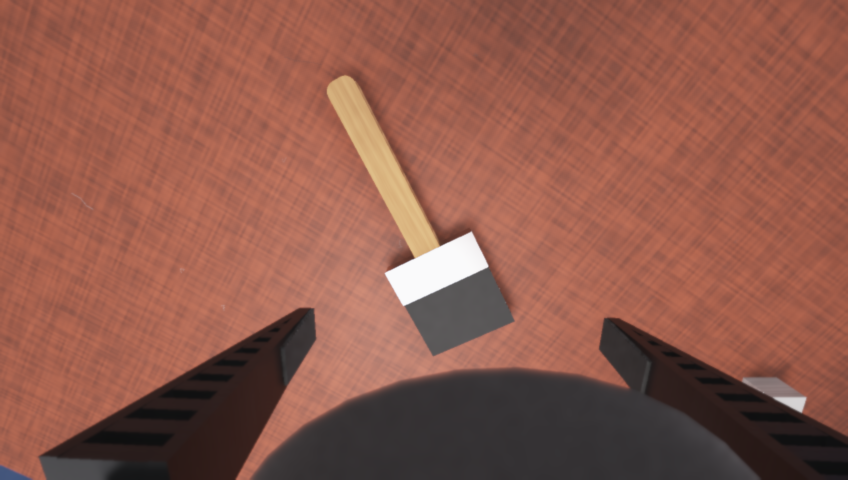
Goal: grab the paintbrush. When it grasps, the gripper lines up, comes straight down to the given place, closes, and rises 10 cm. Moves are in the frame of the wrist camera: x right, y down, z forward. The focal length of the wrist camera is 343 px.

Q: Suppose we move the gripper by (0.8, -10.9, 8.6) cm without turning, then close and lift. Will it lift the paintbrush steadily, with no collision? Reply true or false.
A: false
